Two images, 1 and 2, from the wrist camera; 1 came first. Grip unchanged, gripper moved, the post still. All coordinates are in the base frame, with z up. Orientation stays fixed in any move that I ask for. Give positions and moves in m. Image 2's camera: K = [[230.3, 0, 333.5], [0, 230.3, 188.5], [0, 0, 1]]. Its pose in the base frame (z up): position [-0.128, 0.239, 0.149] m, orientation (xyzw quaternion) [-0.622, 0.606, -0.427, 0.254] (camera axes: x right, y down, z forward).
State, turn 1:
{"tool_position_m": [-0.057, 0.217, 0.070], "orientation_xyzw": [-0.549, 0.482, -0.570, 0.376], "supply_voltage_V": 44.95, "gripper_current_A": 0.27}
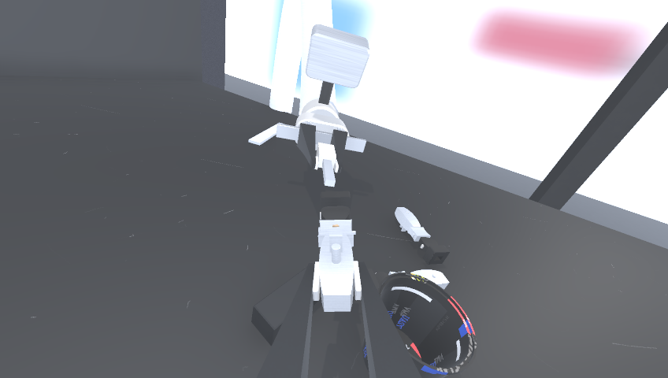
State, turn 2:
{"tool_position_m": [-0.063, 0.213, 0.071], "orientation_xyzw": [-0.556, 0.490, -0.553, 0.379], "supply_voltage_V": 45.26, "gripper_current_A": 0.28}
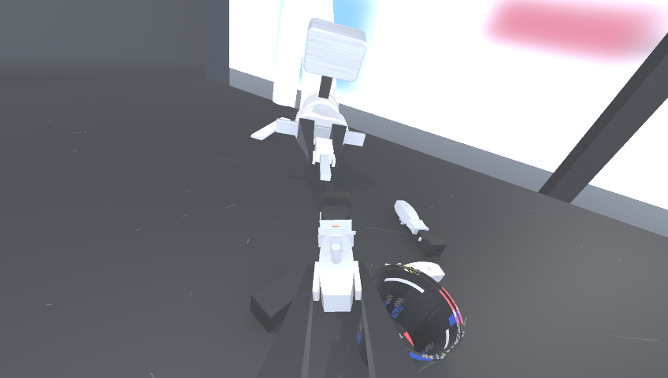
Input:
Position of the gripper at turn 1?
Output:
[-0.057, 0.217, 0.070]
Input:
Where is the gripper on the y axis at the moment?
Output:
0.213 m
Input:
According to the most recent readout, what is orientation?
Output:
[-0.556, 0.490, -0.553, 0.379]
